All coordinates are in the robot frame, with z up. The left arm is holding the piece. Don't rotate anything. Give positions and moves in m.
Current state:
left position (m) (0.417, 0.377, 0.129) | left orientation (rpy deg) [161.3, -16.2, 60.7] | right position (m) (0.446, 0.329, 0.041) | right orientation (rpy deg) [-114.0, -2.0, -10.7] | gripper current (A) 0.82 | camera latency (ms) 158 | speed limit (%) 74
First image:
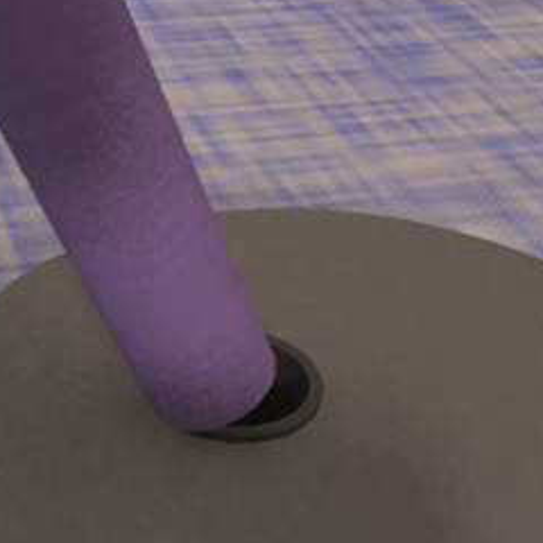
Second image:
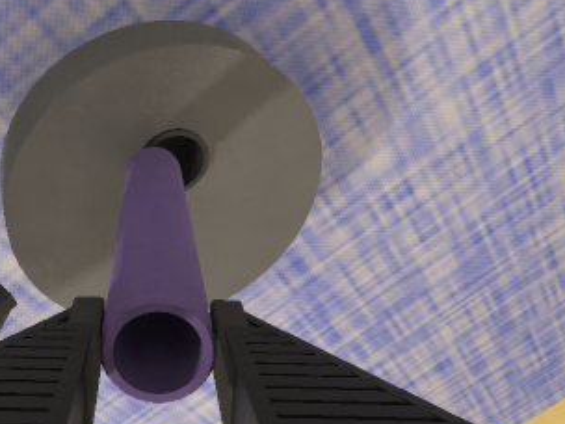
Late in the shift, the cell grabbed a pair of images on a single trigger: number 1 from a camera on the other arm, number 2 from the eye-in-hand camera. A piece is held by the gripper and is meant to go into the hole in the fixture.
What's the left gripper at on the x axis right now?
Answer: 0.417
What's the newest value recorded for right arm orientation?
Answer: [-114.0, -2.0, -10.7]
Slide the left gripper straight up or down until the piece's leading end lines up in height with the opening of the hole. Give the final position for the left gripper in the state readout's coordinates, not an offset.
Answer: (0.417, 0.377, 0.123)
